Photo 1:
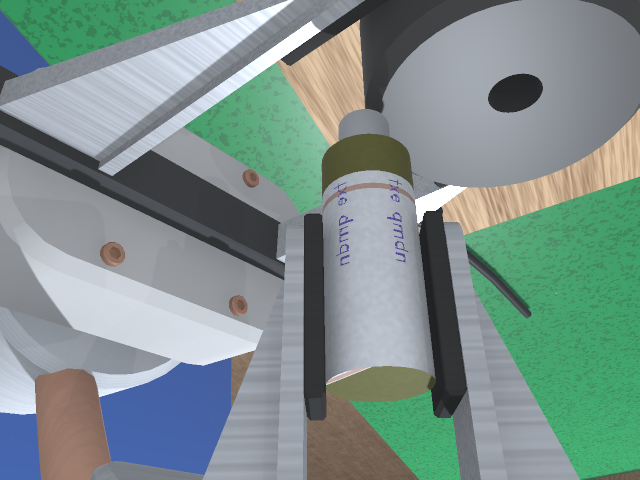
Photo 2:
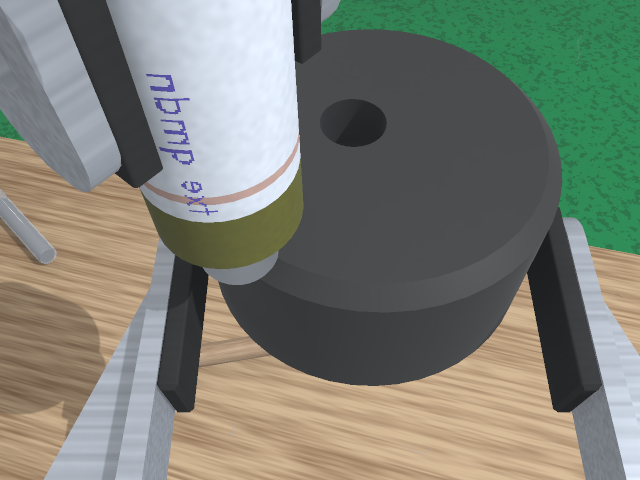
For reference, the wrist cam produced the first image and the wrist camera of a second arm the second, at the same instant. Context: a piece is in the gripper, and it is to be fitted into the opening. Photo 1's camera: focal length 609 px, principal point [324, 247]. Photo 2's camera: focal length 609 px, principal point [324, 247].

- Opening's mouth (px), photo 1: [515, 93]
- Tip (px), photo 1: [363, 126]
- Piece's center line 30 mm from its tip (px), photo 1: [375, 309]
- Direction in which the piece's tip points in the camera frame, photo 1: [-0.02, -0.85, 0.52]
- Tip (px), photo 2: [239, 252]
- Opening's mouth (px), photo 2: [353, 122]
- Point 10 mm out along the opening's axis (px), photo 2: [356, 50]
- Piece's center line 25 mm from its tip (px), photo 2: [188, 24]
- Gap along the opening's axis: 1.9 mm
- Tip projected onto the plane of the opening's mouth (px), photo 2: [242, 263]
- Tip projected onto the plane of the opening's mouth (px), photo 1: [362, 116]

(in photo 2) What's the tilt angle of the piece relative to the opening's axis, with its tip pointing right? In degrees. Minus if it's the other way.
0

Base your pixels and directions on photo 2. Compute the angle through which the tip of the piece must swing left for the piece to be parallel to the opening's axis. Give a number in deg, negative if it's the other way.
0
